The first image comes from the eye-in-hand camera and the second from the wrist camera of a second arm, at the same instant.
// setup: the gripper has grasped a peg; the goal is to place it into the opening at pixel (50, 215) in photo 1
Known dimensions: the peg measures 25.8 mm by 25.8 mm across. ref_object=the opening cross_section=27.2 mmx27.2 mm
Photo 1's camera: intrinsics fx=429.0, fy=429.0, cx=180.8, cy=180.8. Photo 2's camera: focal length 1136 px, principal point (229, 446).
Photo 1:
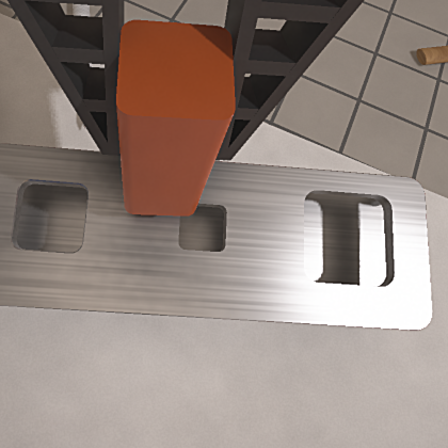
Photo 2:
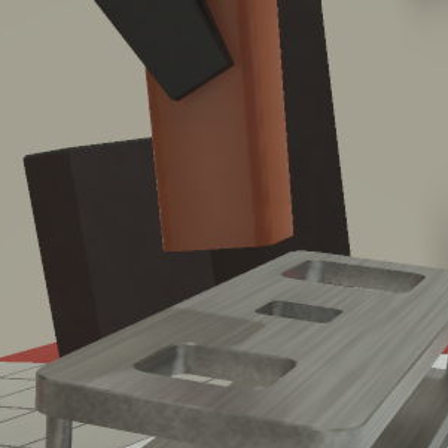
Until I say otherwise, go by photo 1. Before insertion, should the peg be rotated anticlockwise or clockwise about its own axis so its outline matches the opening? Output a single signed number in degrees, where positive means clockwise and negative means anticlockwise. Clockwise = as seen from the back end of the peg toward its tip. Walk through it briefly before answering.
Across its tip, its midline runs from (125, 180) to (195, 183)
Matched to the opening, that would run from (125, 178) to (195, 184)
So it's rolled about 3° anticlockwise
Answer: +3

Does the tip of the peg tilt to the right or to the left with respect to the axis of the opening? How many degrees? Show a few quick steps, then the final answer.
Tip at (160, 181)
50 mm back along its center line: (171, 109)
If it were straight, that would be at (167, 140)
The difference has a component of 3.9 px to the right
At about 3.89 px/mm, that's 3.9 / 3.89 = 1.0 mm
Its back end leans asin(1.0 / 50) = 1° that way, so its tip points to the left
Answer: left, 1 degree

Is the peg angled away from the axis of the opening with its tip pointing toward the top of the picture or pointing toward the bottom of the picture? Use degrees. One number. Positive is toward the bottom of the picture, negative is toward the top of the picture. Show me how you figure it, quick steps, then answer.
Tip at (160, 181)
50 mm back along its center line: (171, 109)
If it were straight, that would be at (167, 140)
The difference has a component of 33.0 px toward the top of the picture
At about 3.69 px/mm, that's 33.0 / 3.69 = 8.9 mm
Its back end leans asin(8.9 / 50) = 10° that way, so its tip points toward the bottom of the picture
Answer: +10

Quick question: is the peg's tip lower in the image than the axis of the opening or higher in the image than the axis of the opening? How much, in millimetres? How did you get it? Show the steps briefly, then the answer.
Tip at (160, 181), opening at (50, 215)
Gap along the axis ≈ 17.6 mm
Pushed straight in, it lands at (159, 190)
Its miss has a component of 26.4 px toward the top of the picture
Scale that way ≈ 2.47 px/mm
Offset = 26.4 / 2.47 = 10.7 mm
Answer: higher, 10.7 mm
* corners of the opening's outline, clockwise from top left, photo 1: (20, 179), (88, 184), (81, 253), (9, 248)
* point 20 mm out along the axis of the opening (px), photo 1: (37, 208)
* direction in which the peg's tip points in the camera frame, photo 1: [-0.10, 0.38, 0.92]
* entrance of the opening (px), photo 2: (217, 364)
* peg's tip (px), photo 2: (229, 242)
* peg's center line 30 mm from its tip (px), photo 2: (218, 108)
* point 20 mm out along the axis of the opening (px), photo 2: (225, 265)
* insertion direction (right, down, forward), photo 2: [-0.08, 0.94, 0.32]
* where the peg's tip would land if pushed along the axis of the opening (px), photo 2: (224, 316)

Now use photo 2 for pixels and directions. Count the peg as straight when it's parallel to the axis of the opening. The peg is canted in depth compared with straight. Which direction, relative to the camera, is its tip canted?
Toward the camera

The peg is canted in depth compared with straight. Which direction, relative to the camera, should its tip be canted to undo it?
Away from the camera
